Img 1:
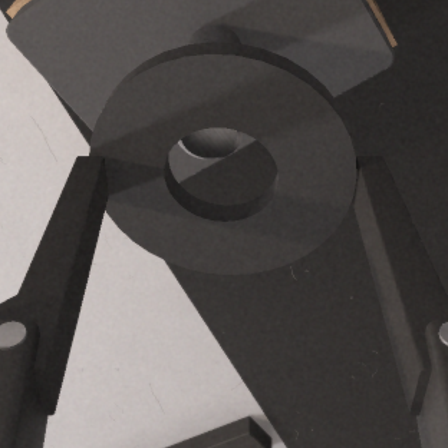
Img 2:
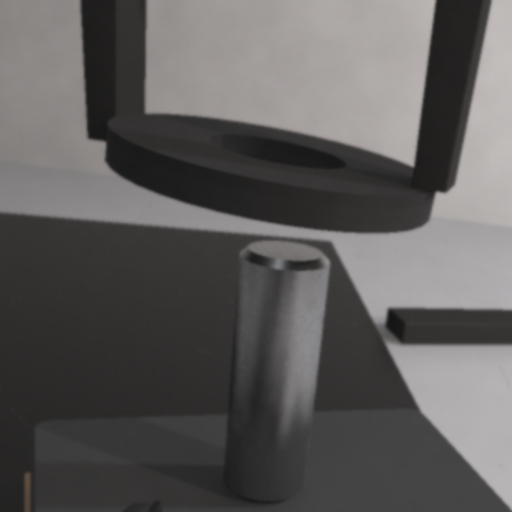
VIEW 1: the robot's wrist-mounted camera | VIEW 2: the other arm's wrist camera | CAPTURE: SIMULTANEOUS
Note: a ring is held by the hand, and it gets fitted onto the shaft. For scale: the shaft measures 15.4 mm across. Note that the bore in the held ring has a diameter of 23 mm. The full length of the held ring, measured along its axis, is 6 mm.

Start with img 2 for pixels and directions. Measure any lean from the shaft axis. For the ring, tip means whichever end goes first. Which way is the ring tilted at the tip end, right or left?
Left

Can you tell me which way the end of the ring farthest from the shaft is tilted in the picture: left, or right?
Right

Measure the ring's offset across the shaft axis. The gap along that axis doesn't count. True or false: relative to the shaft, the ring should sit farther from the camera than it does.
False

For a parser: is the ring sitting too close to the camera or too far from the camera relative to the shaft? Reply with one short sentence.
It is too far from the camera.

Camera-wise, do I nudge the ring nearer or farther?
nearer

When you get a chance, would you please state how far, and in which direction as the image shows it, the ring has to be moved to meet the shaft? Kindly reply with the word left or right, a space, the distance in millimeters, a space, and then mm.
right 3.3 mm
